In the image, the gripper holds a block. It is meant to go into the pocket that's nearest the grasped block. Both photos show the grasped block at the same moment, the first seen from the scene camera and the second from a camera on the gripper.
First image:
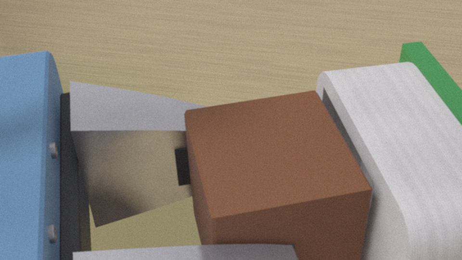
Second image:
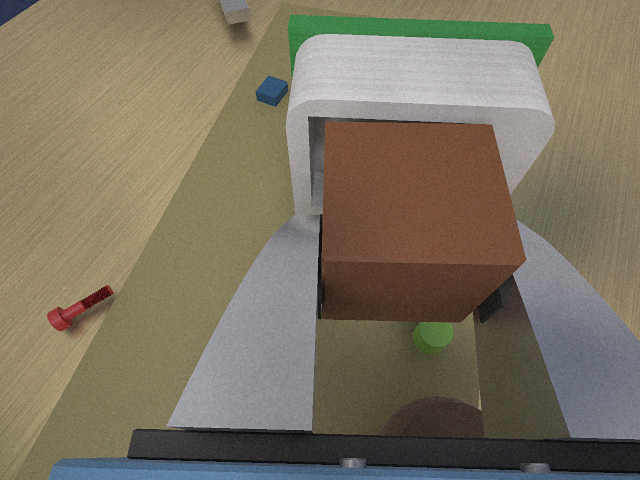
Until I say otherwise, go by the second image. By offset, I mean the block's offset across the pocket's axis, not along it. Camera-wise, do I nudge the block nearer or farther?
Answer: farther
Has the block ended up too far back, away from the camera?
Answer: No
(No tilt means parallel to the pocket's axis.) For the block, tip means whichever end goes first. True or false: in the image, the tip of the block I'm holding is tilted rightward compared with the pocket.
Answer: False
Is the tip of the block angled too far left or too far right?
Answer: Too far left
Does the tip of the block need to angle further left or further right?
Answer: Further right
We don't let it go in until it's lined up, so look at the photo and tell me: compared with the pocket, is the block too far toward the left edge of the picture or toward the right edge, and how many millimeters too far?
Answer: Toward the right edge, 5.5 mm
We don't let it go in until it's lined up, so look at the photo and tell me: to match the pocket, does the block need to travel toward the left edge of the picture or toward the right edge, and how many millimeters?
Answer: Toward the left edge, 5.5 mm
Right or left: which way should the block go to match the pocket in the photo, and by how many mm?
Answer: Left, 5.5 mm
